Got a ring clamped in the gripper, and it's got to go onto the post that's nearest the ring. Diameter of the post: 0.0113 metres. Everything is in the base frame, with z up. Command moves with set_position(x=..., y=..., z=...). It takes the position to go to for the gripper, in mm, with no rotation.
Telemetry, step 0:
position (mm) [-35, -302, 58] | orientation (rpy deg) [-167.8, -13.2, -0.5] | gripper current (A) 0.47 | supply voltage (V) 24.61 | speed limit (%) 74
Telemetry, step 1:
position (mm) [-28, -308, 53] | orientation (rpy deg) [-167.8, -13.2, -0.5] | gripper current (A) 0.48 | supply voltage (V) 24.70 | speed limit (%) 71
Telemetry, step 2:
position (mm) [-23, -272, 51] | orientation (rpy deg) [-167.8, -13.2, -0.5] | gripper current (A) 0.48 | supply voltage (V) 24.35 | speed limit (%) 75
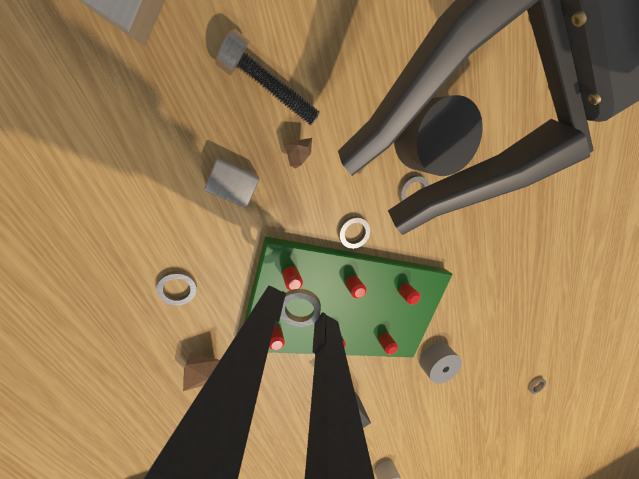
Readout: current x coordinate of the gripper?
-23 mm

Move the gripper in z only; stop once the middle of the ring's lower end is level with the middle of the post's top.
set_position(x=-23, y=-272, z=31)

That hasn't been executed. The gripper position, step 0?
[-35, -302, 58]
